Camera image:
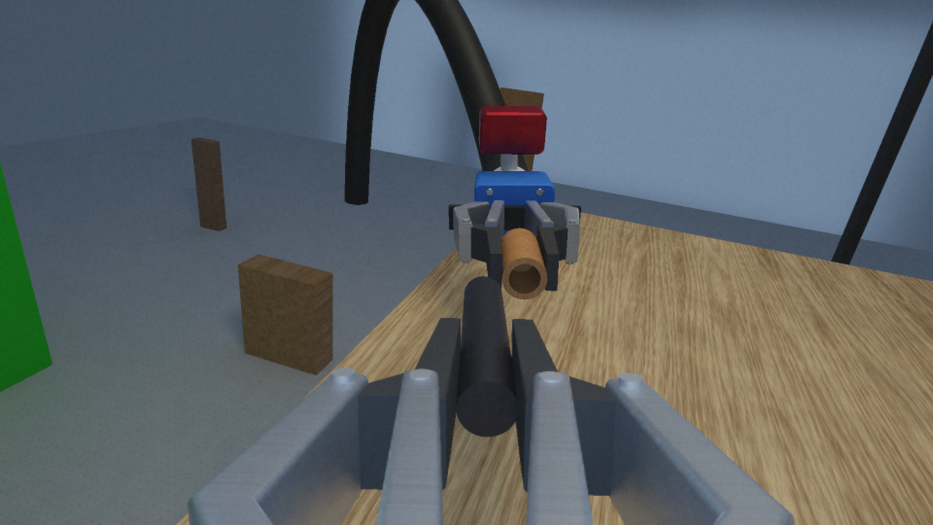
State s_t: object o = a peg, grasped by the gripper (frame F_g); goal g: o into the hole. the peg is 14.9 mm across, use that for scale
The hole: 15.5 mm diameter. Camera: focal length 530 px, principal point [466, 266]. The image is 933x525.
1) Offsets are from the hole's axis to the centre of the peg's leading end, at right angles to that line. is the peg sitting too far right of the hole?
no
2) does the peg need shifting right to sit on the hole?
yes
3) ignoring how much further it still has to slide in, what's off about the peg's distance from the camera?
it's too close
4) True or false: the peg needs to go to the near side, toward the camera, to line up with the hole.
False
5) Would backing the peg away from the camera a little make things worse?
No
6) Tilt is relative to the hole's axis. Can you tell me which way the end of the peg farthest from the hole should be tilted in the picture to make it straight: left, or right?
Left
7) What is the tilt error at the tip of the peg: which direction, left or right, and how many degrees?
Left, 2°
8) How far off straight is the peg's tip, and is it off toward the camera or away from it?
4°, away from the camera
